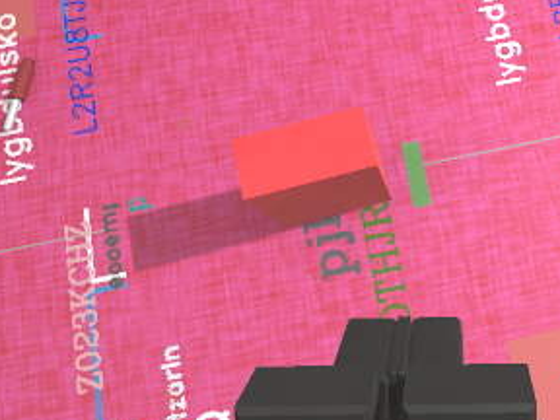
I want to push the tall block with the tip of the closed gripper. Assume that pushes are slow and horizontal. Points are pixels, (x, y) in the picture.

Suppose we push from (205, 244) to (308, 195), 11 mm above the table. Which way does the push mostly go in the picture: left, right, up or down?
right

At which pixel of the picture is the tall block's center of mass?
(320, 173)

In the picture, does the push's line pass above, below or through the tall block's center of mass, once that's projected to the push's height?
Through it

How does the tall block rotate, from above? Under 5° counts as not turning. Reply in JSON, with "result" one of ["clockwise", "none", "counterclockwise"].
{"result": "none"}
